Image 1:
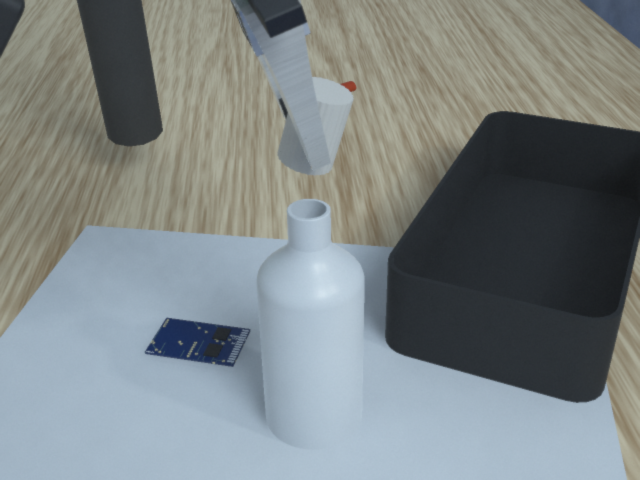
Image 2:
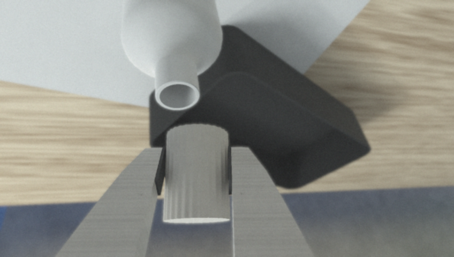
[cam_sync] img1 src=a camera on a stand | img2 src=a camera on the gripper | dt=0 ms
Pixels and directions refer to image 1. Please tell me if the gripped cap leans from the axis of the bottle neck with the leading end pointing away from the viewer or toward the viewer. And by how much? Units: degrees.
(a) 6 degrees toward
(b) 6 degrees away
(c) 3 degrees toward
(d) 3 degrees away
d
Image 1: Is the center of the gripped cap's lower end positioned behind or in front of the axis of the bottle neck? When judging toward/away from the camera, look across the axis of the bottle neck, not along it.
Behind
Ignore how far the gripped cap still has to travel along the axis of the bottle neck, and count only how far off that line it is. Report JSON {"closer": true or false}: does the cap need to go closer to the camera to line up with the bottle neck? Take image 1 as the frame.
{"closer": true}
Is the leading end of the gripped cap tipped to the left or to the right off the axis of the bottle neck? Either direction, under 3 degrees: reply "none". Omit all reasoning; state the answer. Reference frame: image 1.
Left
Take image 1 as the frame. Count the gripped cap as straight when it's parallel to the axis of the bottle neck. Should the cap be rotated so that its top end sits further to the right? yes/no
no
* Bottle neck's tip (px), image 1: (308, 209)
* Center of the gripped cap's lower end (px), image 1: (304, 159)
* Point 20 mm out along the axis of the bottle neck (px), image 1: (307, 165)
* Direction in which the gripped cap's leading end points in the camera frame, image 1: [-0.26, 0.79, 0.55]
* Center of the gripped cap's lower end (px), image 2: (197, 135)
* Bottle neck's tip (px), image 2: (178, 96)
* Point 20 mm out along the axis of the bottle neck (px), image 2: (181, 137)
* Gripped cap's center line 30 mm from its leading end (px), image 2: (197, 217)
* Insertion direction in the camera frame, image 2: [-0.15, -0.81, 0.56]
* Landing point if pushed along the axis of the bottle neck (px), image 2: (193, 96)
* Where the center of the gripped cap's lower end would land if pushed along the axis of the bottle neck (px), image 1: (306, 201)
